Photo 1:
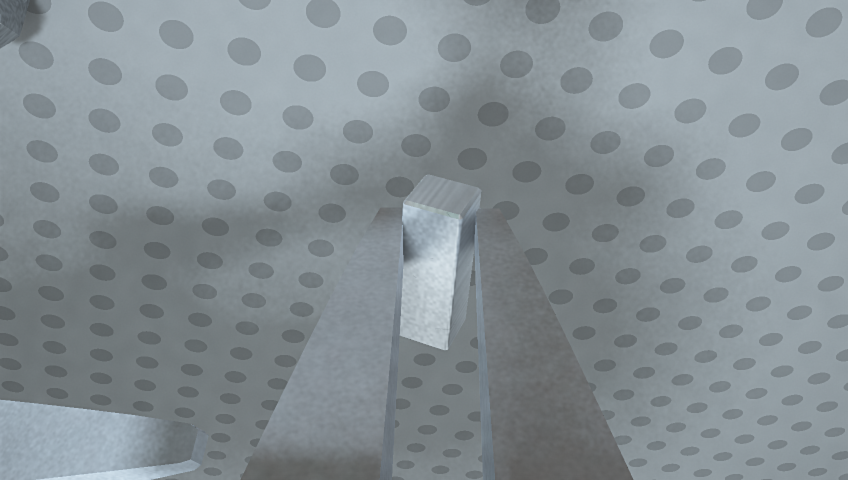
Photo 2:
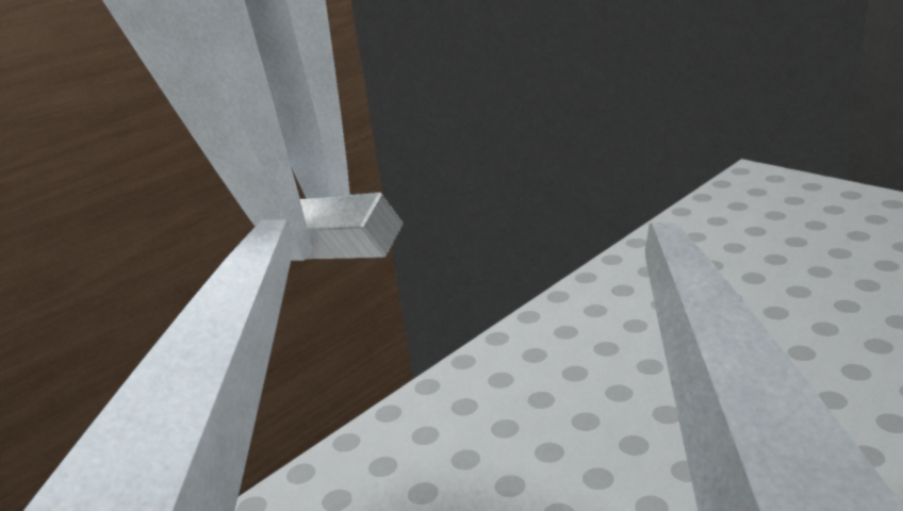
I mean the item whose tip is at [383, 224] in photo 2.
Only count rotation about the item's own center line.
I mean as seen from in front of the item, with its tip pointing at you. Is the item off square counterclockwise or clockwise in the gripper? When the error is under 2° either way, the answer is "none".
Counterclockwise

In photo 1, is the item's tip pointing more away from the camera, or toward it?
Away

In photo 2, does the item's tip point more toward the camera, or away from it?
Toward
